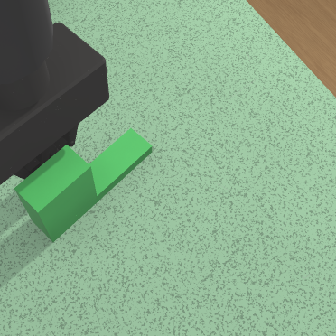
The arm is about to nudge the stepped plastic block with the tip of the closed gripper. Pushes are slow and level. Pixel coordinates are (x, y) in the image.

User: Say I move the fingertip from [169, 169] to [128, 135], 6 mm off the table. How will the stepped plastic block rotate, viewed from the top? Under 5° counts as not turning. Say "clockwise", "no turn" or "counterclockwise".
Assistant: counterclockwise

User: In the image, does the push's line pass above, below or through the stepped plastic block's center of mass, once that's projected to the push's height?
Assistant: Above it

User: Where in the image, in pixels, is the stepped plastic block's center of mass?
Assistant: [70, 188]

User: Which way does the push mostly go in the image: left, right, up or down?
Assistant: left
